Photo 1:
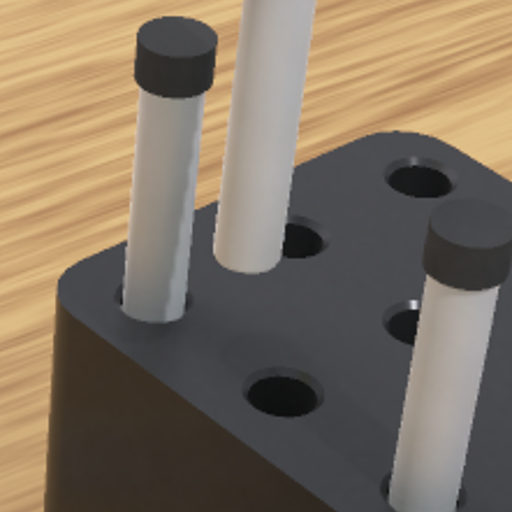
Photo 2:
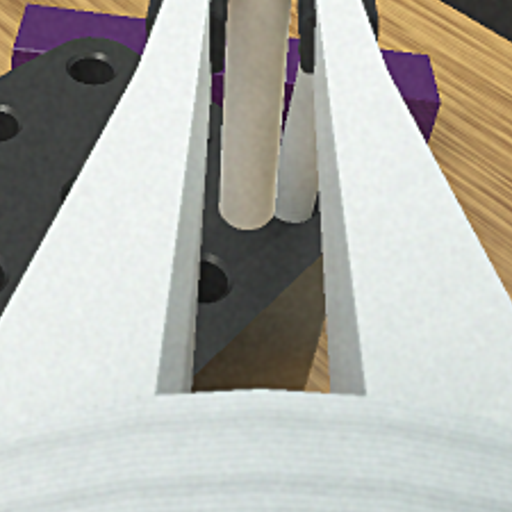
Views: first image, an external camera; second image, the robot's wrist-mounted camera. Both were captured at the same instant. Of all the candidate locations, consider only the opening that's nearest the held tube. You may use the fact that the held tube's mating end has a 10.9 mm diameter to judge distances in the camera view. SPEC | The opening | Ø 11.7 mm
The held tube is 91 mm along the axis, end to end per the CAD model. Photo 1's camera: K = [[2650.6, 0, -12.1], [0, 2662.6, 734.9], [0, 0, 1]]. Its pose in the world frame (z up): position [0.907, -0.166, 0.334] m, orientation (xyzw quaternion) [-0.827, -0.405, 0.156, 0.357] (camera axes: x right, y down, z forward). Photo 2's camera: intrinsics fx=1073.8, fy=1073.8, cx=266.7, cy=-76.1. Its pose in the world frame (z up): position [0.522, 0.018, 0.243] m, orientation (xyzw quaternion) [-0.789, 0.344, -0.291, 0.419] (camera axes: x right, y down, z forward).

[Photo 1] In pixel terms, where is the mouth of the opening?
[283, 391]
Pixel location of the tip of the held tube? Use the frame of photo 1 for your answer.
[246, 258]
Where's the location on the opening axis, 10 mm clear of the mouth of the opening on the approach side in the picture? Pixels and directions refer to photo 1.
[289, 342]
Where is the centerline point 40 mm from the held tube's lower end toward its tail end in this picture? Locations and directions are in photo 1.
[277, 18]
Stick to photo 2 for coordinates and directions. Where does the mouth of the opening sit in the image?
[201, 277]
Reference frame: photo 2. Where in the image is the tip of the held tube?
[246, 211]
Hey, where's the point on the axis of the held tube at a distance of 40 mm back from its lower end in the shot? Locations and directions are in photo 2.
[257, 43]
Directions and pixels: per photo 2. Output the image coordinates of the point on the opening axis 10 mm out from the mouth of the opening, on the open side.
[208, 243]
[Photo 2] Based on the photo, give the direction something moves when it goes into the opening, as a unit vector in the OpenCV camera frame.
[-0.17, 0.86, 0.48]
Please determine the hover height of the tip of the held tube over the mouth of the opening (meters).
0.0282 m
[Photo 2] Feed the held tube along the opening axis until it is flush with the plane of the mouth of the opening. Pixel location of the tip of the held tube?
[224, 311]
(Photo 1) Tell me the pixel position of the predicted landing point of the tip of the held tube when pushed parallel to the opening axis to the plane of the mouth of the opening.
[229, 401]
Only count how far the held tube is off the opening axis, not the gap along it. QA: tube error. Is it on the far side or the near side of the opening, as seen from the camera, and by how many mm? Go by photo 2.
Near side, 7.5 mm
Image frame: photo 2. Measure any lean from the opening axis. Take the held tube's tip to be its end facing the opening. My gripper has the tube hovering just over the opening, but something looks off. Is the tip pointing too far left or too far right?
Too far right.
